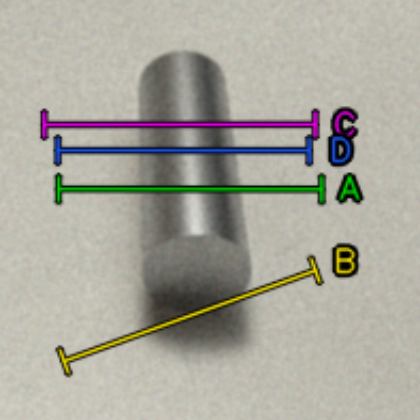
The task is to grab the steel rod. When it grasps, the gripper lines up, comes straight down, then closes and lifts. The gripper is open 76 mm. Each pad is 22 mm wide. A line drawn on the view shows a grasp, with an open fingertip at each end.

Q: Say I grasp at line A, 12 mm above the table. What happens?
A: It's held firmly, and lifts cleanly.
